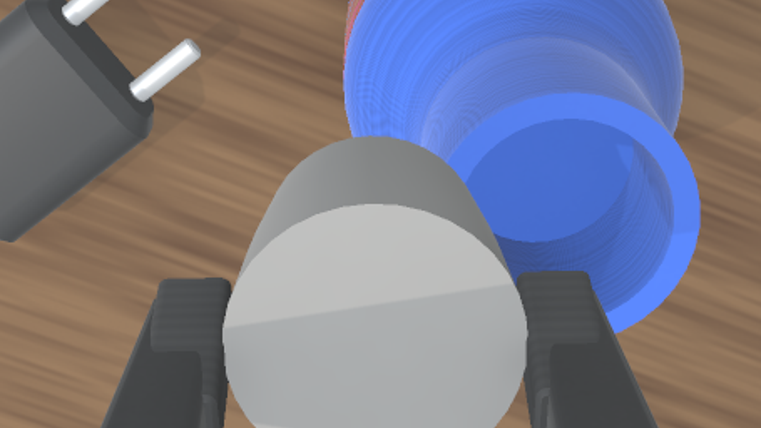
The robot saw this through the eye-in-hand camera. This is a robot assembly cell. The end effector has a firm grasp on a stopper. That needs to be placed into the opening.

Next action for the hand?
Move the stopper 23 mm to the right and 10 mm away from the viewer. Then slide it straight in.
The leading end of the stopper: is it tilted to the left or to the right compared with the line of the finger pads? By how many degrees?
0°
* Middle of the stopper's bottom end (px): (373, 237)
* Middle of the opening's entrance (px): (564, 223)
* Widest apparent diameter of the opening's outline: 220 px
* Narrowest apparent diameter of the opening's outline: 201 px
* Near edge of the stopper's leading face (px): (349, 138)
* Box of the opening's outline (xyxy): [455, 118, 673, 322]
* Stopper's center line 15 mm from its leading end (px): (374, 291)
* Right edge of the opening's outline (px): (673, 201)
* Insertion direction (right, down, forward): [-0.01, -0.35, 0.93]
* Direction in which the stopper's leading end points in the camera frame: [-0.01, -0.35, 0.93]
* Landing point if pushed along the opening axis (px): (372, 190)
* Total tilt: 0°
